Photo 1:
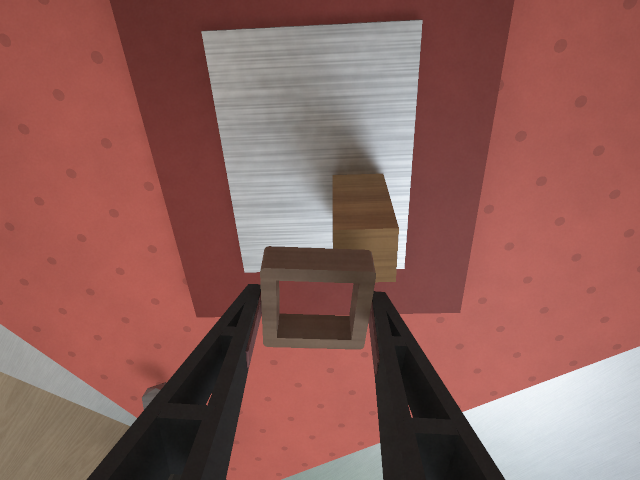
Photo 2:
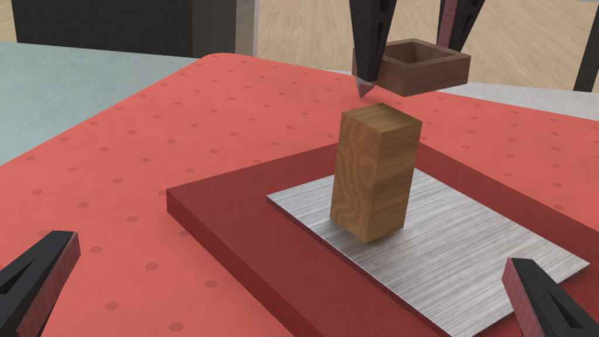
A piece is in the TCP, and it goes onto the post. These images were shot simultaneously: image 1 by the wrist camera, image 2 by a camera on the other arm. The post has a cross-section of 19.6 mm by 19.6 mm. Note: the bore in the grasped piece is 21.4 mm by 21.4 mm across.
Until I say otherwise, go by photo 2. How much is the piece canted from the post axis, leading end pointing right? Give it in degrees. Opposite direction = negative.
4
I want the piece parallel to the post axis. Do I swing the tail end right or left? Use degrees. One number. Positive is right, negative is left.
4
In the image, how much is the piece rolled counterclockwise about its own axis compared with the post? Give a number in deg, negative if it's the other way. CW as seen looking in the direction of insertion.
-6
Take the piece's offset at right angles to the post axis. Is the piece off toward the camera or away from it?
away
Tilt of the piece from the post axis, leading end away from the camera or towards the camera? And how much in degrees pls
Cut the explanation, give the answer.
1° towards
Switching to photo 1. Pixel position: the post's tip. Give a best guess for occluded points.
(365, 256)
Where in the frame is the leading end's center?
(316, 288)
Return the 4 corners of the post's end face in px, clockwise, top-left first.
(332, 230), (399, 228), (395, 281), (334, 283)
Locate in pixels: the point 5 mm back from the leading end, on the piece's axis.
(316, 300)
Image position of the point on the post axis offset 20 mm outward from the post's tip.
(370, 299)
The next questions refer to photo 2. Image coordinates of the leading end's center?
(408, 79)
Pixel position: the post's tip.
(382, 116)
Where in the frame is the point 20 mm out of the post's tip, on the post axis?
(390, 59)
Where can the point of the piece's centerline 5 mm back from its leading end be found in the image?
(409, 65)
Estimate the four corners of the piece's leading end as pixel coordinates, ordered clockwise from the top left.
(349, 74), (412, 63), (469, 83), (404, 97)
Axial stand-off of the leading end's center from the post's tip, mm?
10.0 mm
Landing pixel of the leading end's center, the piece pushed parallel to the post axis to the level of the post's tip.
(404, 105)
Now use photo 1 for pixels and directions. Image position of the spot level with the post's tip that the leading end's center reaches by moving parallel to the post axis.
(317, 268)
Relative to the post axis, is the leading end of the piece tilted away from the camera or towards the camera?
towards
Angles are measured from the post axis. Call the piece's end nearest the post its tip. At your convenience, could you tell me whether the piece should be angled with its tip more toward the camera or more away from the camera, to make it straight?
Away
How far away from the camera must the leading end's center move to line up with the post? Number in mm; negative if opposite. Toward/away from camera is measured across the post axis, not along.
-3.9
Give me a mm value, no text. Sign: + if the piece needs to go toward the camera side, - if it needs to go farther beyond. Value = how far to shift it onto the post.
3.9
